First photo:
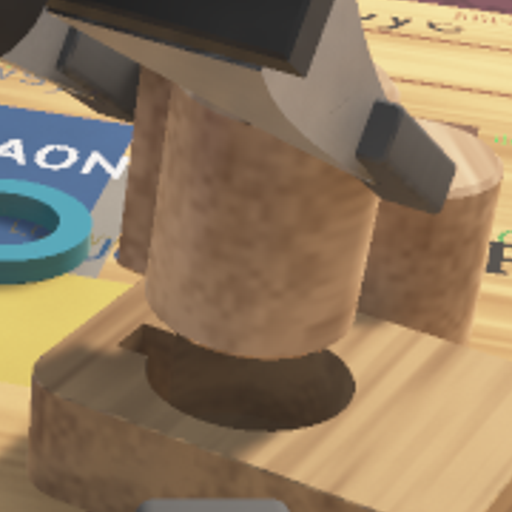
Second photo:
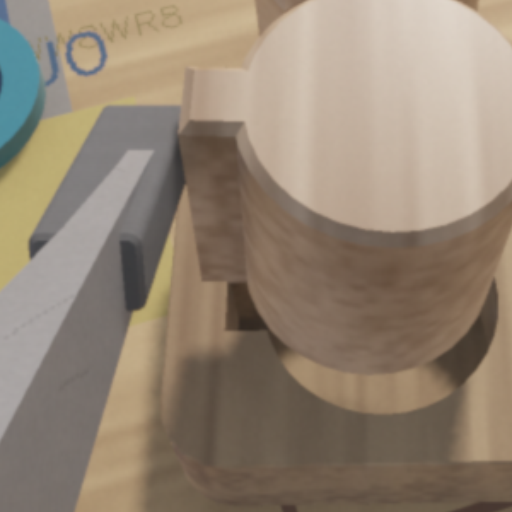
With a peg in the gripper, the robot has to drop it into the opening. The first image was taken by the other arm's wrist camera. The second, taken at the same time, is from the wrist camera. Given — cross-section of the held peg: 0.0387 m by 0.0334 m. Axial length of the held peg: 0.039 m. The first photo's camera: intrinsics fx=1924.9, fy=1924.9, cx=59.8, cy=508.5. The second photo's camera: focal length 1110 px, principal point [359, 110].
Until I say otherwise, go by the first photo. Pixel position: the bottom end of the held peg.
[248, 306]
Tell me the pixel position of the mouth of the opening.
[249, 375]
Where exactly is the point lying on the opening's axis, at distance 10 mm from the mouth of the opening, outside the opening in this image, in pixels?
[256, 320]
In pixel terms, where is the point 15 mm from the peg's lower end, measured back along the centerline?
[262, 222]
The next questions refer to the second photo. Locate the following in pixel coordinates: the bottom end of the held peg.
[367, 259]
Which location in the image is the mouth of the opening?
[381, 298]
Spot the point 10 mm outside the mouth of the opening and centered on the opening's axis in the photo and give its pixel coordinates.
[382, 268]
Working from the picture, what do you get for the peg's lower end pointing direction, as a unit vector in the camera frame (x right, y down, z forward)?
[-0.05, 0.54, 0.84]
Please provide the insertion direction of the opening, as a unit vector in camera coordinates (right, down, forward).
[0.00, 0.56, 0.83]
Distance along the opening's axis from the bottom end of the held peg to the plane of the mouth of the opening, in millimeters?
11.8 mm
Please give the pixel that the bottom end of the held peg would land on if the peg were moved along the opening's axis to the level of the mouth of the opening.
[367, 295]
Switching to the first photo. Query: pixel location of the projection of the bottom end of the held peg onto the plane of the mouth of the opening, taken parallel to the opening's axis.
[240, 370]
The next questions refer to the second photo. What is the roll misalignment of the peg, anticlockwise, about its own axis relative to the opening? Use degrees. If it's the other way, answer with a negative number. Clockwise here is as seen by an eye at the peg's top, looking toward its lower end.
-1
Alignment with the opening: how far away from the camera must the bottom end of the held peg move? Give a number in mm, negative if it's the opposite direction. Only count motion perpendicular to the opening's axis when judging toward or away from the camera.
-0.4
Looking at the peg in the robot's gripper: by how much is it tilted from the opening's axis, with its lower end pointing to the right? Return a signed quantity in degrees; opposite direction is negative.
-3
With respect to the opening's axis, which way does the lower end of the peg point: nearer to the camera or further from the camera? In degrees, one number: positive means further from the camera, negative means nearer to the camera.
+1
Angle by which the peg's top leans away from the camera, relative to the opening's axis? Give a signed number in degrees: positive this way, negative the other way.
-1
